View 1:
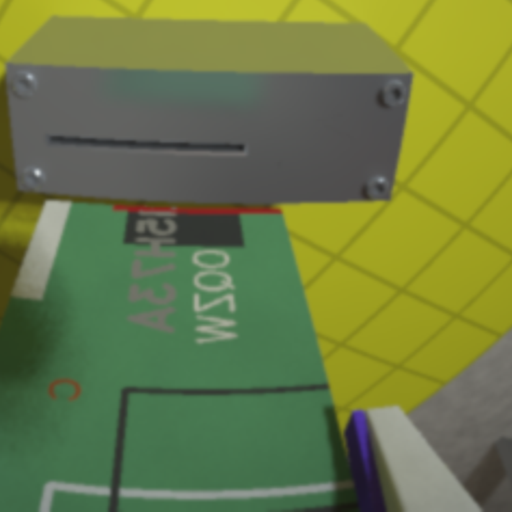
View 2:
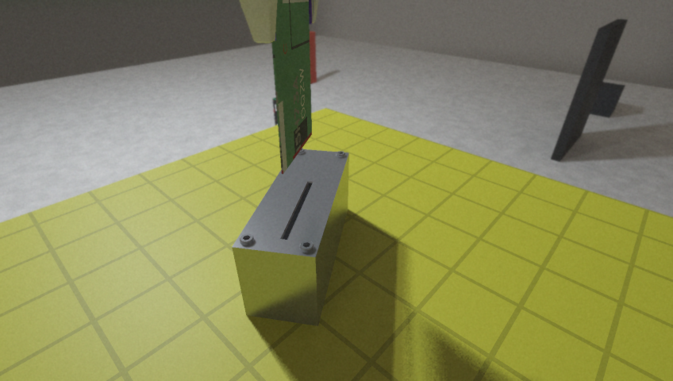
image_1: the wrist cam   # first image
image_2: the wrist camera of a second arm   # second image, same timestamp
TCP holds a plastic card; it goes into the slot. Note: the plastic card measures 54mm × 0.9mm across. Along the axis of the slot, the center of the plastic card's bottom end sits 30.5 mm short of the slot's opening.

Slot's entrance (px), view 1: (144, 146)
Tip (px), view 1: (163, 208)
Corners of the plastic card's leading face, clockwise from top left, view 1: (52, 200), (275, 208), (275, 211), (52, 203)
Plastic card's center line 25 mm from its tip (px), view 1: (160, 280)
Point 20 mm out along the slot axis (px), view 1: (135, 184)
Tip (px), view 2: (298, 152)
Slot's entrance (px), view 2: (298, 206)
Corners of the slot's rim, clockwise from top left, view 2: (308, 181), (312, 182), (286, 238), (281, 238)
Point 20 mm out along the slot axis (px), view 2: (296, 176)
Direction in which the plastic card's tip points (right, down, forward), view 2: [-0.01, 0.87, 0.49]
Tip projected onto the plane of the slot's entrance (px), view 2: (301, 199)
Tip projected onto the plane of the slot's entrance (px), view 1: (172, 146)

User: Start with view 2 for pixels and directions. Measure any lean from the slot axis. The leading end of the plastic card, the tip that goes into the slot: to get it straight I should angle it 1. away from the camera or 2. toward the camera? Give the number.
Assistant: 1

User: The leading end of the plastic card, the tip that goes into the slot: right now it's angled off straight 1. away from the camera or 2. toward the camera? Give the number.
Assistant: 2

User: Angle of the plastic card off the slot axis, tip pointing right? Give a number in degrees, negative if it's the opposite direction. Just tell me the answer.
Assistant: -1

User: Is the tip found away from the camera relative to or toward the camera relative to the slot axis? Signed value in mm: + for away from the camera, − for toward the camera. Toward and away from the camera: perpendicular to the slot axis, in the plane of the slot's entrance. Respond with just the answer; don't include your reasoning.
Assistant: 8

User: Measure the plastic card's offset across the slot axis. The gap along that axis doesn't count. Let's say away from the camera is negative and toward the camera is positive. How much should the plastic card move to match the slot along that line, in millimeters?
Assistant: +8 mm

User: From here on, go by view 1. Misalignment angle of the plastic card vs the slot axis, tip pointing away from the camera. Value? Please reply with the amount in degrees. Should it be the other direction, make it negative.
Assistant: 0

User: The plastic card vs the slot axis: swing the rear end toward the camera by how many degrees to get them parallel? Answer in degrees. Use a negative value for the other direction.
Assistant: 0

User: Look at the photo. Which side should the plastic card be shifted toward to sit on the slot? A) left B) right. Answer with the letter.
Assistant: A
